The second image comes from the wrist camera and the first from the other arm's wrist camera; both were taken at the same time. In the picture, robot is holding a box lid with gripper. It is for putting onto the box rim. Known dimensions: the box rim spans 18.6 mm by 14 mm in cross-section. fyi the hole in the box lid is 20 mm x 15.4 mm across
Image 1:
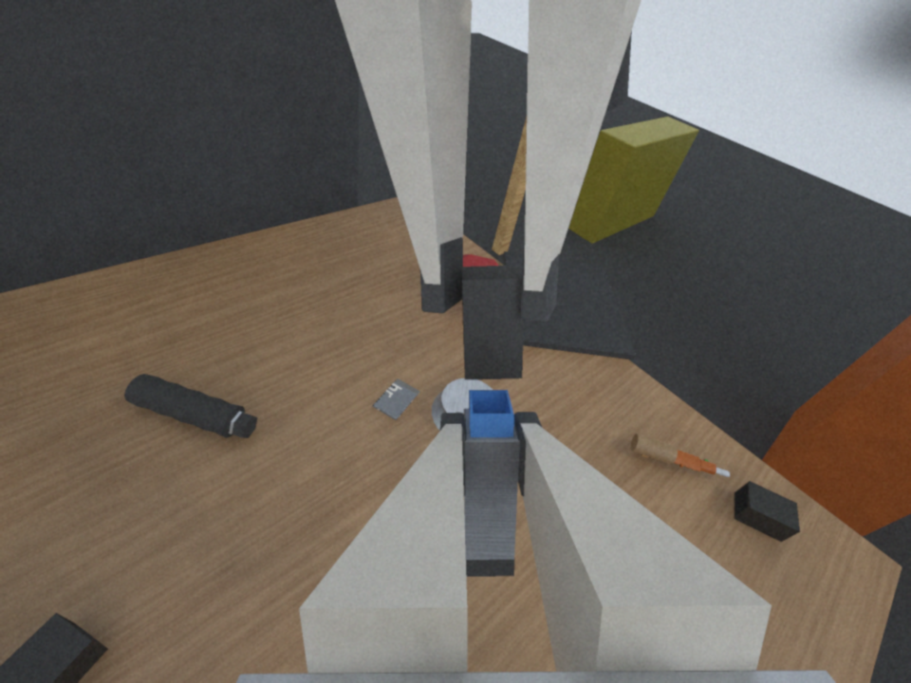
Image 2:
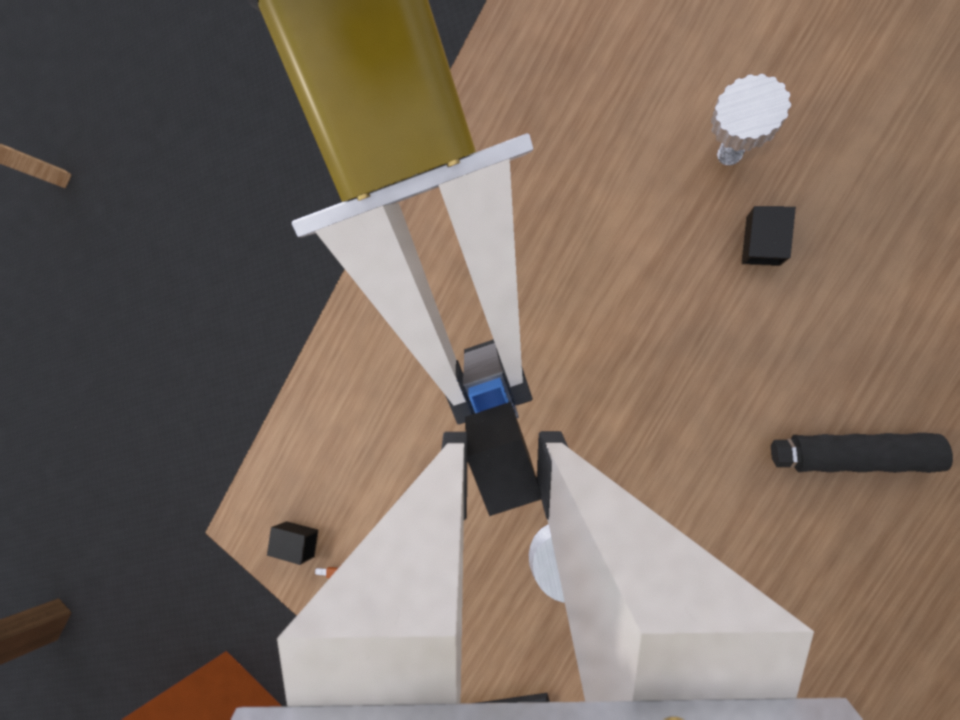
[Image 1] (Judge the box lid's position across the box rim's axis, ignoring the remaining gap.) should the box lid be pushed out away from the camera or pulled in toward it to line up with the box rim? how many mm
pulled in toward the camera, 6.3 mm

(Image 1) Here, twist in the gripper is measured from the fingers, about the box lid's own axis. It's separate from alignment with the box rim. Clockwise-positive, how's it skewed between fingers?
-19°

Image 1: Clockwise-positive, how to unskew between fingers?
+19°

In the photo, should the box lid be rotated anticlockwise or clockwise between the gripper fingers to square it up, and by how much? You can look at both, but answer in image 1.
It should be rotated 19° clockwise between the fingers.
